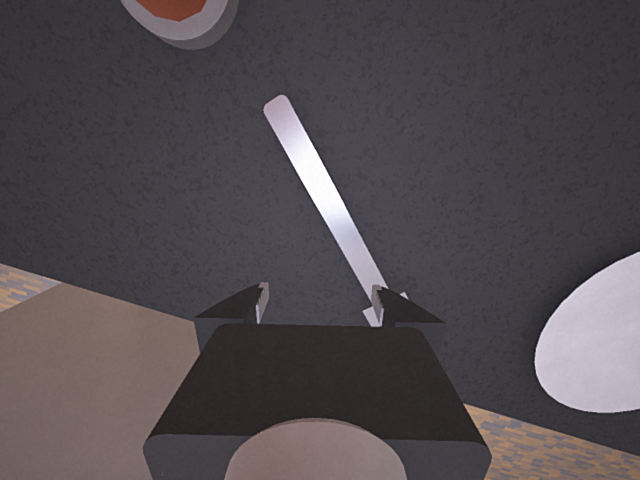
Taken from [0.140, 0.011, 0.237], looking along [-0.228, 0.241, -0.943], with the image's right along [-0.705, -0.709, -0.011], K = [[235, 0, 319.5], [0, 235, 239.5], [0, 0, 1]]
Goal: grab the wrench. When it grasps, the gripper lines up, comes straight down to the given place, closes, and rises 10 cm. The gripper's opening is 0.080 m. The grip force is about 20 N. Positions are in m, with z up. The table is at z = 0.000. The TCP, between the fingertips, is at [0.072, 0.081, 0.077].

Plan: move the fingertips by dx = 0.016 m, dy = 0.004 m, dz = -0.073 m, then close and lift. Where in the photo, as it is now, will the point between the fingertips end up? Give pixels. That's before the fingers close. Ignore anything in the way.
[307, 247]

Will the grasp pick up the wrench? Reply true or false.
false

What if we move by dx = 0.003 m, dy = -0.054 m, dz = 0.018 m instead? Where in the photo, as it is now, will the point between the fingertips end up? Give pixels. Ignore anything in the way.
[375, 251]

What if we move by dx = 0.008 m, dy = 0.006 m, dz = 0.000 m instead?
[307, 289]

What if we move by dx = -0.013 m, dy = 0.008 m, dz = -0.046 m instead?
[324, 279]

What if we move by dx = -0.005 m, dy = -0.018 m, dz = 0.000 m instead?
[340, 281]

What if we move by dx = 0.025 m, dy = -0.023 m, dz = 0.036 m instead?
[317, 273]

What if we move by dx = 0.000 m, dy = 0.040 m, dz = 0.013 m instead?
[282, 332]

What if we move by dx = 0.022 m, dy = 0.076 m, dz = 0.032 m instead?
[221, 362]

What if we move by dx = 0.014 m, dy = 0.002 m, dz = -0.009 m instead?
[305, 276]
